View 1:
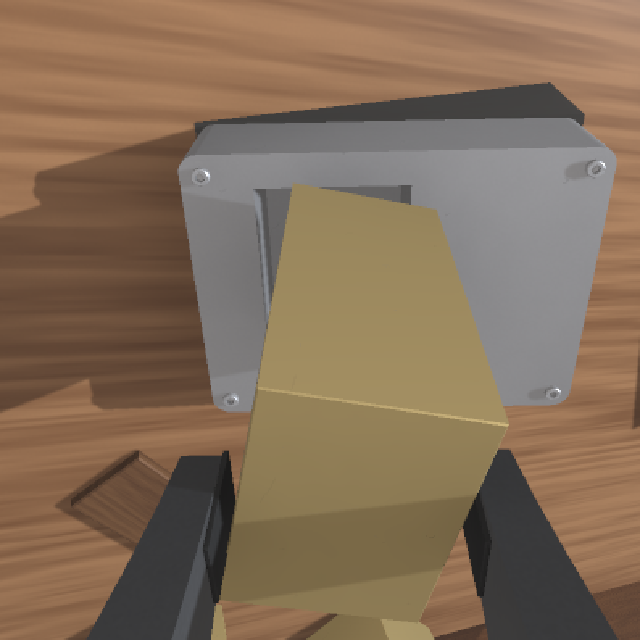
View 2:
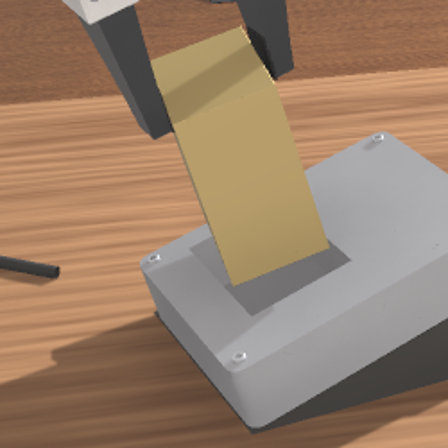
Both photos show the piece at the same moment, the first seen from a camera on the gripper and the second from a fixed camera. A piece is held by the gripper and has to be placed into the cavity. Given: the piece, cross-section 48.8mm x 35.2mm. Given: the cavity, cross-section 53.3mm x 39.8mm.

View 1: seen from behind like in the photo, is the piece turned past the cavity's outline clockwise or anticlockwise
clockwise
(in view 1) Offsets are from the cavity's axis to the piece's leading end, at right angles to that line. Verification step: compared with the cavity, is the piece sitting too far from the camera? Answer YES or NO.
NO
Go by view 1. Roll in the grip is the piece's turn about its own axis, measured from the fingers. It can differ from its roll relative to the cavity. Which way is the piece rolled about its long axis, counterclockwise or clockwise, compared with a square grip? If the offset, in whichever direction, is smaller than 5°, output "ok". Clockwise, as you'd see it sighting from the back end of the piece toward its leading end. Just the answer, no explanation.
Clockwise
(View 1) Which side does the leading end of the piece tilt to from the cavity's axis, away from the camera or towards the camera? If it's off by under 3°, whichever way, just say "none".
none
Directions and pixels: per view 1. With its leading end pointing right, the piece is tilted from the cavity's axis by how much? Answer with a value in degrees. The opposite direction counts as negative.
0.4
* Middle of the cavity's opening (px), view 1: (334, 276)
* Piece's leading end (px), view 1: (344, 279)
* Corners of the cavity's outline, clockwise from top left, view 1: (253, 188), (411, 185), (405, 352), (268, 355)
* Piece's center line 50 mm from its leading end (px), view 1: (347, 435)
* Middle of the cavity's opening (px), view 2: (267, 254)
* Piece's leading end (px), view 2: (264, 230)
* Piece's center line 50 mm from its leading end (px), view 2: (223, 114)
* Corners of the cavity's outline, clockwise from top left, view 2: (188, 248), (281, 198), (351, 260), (251, 316)
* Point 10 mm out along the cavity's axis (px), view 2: (259, 231)
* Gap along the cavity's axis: 7 mm
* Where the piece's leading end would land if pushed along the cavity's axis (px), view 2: (269, 246)
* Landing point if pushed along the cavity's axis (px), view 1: (344, 265)
